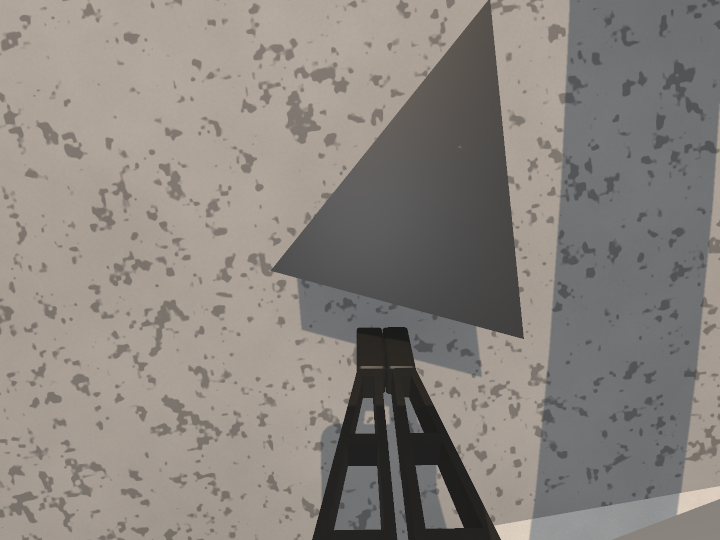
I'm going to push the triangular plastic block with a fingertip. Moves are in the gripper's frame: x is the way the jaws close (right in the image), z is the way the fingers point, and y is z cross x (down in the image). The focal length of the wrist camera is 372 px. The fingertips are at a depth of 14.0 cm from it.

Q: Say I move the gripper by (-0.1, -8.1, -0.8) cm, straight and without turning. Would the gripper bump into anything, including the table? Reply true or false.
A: true
